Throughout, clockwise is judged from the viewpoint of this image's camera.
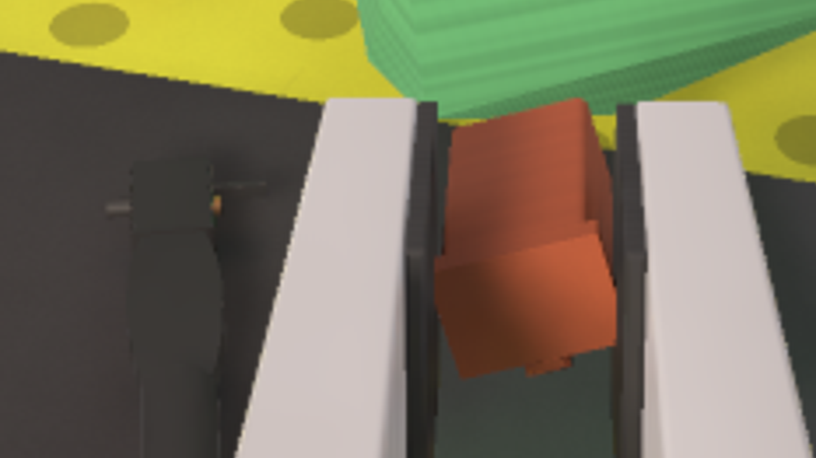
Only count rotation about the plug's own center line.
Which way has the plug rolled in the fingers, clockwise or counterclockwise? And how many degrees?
16° counterclockwise
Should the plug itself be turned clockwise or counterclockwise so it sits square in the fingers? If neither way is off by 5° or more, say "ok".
clockwise
